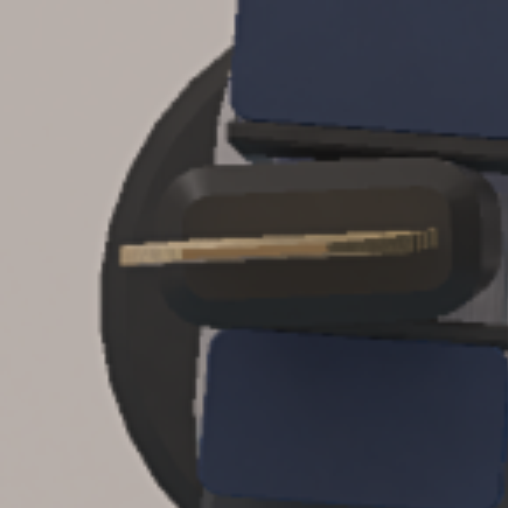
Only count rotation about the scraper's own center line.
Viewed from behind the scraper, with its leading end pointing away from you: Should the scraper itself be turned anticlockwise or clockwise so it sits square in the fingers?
Anticlockwise
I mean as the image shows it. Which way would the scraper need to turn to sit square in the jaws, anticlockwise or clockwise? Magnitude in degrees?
Clockwise, 6.6°
